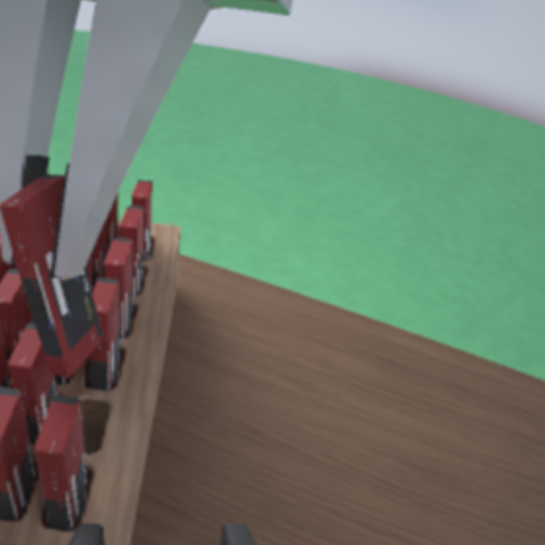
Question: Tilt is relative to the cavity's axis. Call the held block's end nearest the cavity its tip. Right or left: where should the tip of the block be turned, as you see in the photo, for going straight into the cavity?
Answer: left

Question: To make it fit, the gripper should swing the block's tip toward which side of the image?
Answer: Left

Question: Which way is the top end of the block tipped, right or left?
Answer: It's tipped left.

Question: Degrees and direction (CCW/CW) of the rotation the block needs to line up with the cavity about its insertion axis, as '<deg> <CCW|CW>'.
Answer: 19 CCW

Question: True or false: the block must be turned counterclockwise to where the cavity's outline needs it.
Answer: True

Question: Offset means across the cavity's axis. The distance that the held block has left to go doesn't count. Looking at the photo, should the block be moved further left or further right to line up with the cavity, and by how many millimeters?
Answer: Further right, 2 mm

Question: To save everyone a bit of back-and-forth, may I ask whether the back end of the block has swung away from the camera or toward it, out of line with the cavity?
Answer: Away

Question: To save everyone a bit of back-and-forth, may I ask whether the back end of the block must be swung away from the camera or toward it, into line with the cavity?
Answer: Toward
